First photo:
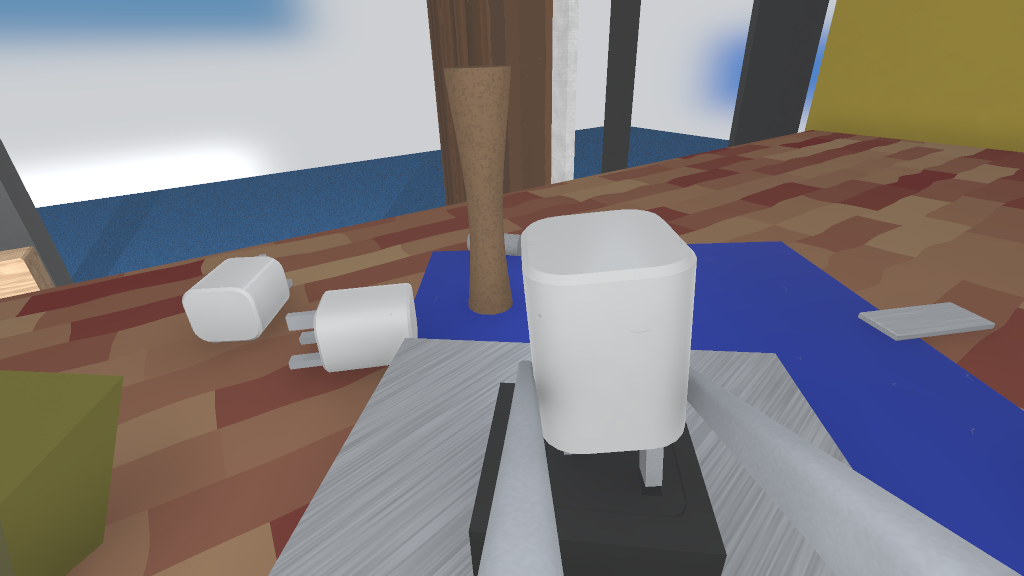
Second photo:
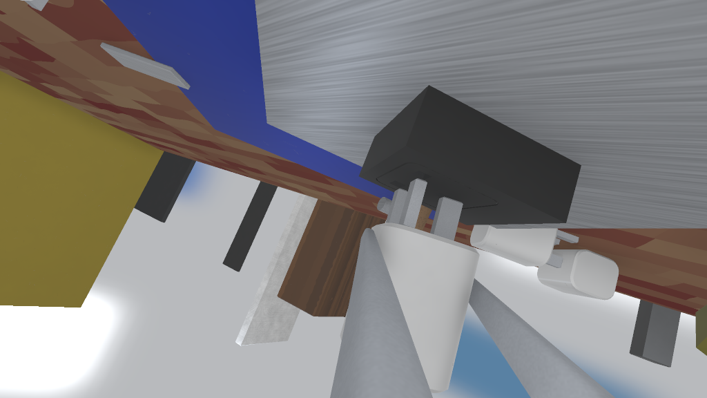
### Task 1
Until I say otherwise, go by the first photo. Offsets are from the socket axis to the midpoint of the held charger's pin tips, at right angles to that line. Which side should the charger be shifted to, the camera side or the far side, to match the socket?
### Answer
The far side, 1.1 mm.
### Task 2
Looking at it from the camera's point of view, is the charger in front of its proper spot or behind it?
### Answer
front
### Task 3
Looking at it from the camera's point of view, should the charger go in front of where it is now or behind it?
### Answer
behind
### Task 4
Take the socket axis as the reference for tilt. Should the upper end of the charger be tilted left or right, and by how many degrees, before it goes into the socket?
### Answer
Right, 5 degrees
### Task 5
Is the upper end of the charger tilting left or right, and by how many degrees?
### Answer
Left, 5 degrees
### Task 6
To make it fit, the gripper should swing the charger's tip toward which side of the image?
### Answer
Left
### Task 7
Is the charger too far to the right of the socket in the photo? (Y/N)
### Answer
N
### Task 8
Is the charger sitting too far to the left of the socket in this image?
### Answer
Yes
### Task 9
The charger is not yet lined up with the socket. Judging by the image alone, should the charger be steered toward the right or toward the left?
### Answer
Toward the right
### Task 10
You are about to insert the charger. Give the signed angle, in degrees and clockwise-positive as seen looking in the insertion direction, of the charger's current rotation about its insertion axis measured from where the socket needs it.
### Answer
-6°
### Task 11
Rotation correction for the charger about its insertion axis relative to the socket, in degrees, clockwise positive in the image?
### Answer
+6
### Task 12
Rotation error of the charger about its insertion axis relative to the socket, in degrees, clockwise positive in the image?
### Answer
-6
